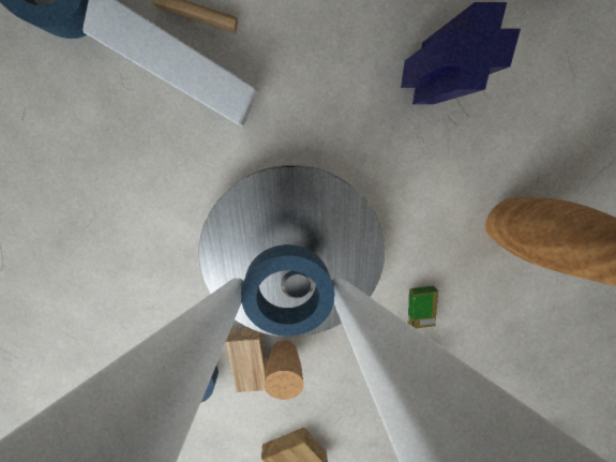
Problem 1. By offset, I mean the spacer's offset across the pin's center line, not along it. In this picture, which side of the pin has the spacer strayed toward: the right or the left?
It has strayed toward the left.

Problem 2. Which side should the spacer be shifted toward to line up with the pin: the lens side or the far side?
the far side
